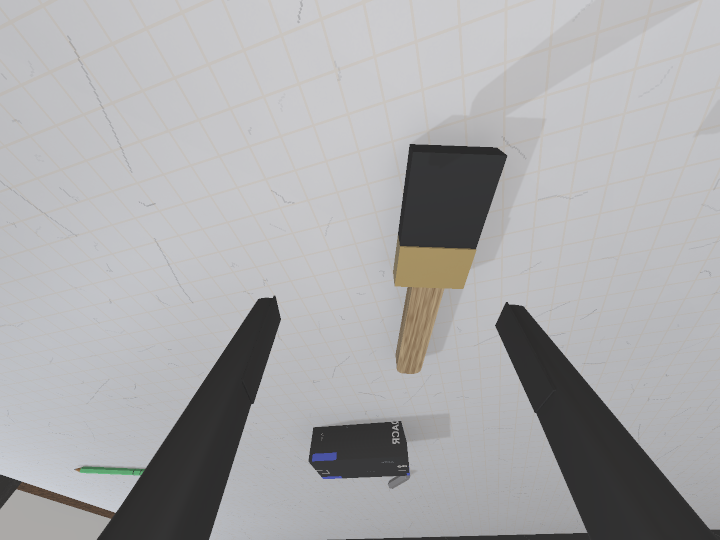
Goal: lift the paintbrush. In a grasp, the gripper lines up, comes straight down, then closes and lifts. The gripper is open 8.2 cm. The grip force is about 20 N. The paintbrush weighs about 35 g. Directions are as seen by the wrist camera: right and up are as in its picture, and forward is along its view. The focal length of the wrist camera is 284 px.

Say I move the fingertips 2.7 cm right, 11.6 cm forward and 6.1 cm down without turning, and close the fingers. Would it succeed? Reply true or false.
false
